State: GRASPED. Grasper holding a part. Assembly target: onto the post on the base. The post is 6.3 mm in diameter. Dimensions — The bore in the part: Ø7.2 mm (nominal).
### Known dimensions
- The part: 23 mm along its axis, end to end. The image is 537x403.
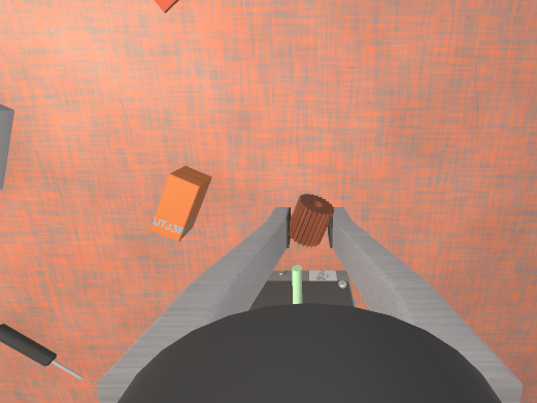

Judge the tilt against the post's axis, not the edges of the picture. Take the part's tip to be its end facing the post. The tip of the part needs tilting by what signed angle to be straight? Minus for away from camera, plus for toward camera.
+6.4°
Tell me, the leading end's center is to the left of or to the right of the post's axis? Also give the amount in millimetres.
4.5 mm right
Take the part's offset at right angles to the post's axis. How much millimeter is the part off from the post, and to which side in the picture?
4.5 mm to the right
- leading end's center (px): (304,234)
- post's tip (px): (297,268)
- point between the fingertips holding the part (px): (309,220)
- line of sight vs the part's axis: 56.3°
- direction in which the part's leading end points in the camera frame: [-0.34, 0.88, 0.33]
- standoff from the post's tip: 23.7 mm
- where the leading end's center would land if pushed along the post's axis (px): (304,268)
